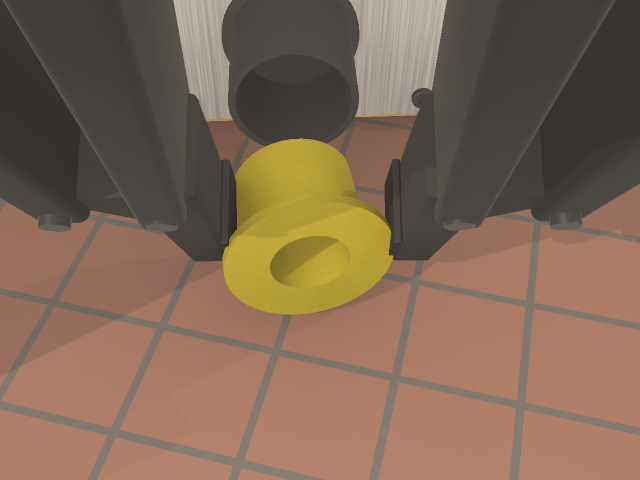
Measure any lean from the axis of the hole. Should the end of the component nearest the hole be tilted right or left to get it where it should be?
right
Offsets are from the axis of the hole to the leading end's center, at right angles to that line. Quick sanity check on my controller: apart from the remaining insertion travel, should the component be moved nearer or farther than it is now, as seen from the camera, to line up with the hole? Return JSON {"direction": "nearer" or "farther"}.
{"direction": "nearer"}
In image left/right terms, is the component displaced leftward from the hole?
Yes
